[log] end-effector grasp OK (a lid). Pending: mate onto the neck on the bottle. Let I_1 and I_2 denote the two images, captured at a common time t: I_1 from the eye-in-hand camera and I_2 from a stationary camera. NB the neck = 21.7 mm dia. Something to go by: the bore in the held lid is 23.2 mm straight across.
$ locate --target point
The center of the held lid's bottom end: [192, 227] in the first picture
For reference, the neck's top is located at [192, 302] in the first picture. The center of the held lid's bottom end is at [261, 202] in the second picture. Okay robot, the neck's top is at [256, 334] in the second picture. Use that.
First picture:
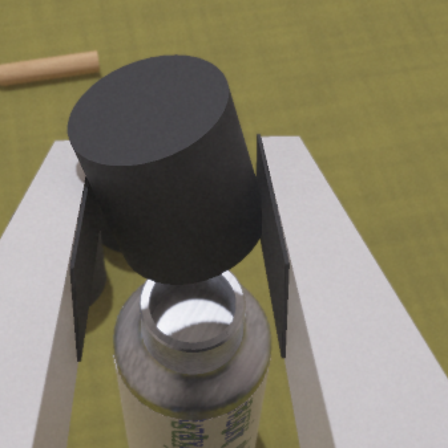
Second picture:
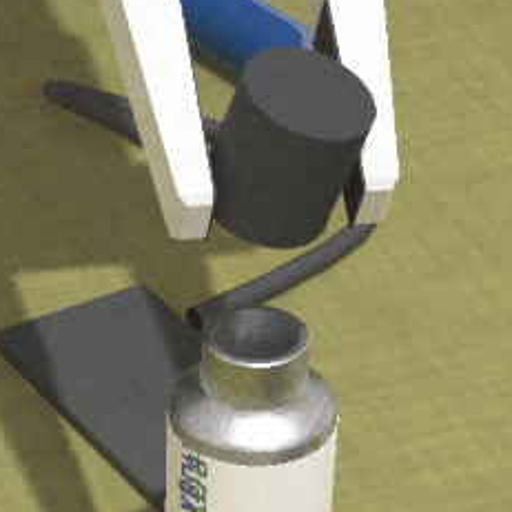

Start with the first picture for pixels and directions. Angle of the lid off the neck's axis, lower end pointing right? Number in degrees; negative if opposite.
15
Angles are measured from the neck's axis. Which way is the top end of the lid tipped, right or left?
It's tipped left.
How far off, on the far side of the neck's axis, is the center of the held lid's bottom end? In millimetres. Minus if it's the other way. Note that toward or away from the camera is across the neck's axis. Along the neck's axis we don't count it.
-0.9
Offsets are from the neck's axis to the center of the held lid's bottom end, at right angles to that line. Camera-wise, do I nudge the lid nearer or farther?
farther
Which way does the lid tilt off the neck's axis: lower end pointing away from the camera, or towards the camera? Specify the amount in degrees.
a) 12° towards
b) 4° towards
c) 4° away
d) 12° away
a
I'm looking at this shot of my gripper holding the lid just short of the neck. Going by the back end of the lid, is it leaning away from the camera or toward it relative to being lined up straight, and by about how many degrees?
Away from the camera, 12°
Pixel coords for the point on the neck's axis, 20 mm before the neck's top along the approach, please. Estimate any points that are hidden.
[192, 252]
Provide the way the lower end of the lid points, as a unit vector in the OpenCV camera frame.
[0.27, 0.71, 0.65]
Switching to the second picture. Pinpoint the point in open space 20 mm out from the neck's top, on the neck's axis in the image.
[260, 249]
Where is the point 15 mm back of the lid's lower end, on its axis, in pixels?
[287, 145]
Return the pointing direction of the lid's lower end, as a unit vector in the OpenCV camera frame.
[-0.28, 0.64, 0.71]
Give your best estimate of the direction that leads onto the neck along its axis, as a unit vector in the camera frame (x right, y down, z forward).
[0.00, 0.78, 0.62]
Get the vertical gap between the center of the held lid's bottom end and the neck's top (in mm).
30.2
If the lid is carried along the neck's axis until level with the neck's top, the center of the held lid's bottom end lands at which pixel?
[255, 331]
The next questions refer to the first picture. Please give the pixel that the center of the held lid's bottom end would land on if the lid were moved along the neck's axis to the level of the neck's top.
[192, 305]
